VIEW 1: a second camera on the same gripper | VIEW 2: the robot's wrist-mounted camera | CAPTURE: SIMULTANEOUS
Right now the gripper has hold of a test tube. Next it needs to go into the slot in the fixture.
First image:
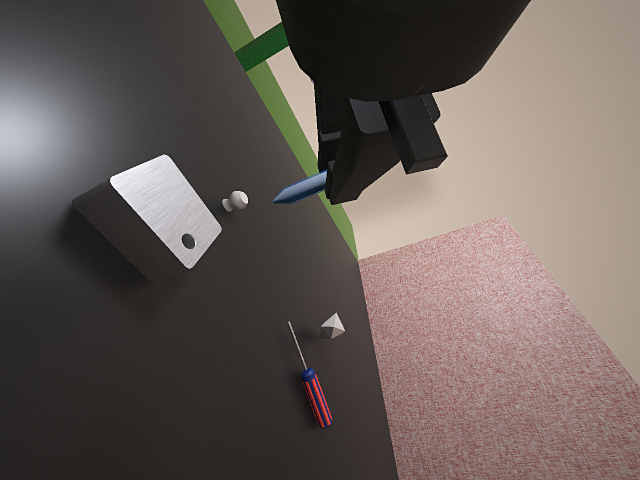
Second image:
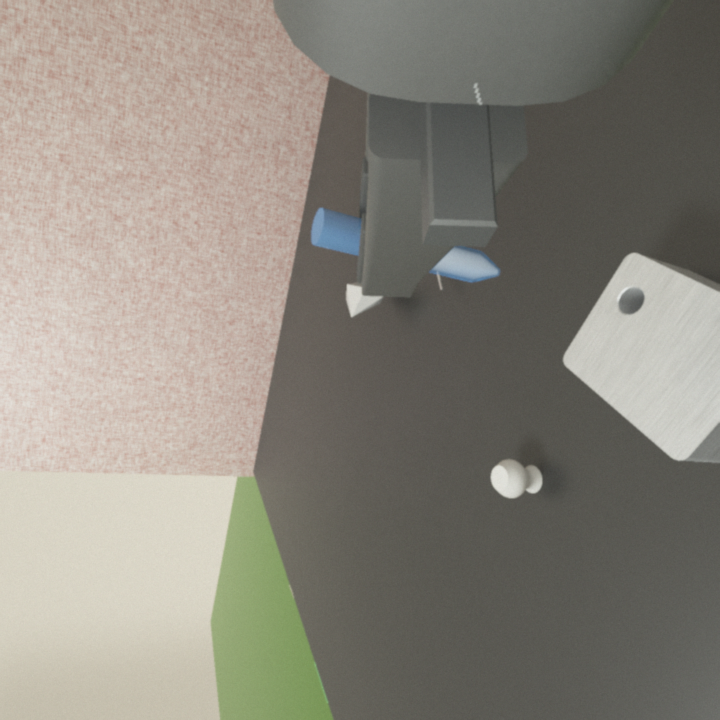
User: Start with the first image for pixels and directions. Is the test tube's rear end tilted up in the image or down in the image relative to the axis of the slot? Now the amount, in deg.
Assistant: 0.0 deg
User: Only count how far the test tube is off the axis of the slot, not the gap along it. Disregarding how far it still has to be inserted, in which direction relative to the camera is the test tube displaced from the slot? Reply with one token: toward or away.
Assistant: away
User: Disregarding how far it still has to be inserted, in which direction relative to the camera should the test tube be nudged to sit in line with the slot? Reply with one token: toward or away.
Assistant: toward
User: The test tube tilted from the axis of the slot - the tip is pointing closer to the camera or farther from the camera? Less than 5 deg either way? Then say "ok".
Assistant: ok
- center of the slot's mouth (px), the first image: (189, 241)
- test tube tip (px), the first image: (273, 201)
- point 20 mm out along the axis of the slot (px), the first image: (210, 232)
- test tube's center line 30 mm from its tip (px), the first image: (314, 184)
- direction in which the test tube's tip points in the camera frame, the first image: [-0.91, 0.31, 0.28]
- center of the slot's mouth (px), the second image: (630, 300)
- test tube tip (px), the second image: (497, 272)
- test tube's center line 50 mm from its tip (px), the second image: (377, 241)
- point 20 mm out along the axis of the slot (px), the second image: (598, 292)
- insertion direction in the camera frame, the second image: [0.91, 0.12, 0.40]
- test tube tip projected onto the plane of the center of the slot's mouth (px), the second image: (632, 306)
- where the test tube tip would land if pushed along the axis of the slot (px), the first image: (188, 237)
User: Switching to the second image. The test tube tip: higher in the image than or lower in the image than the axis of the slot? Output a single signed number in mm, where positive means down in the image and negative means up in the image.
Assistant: 2
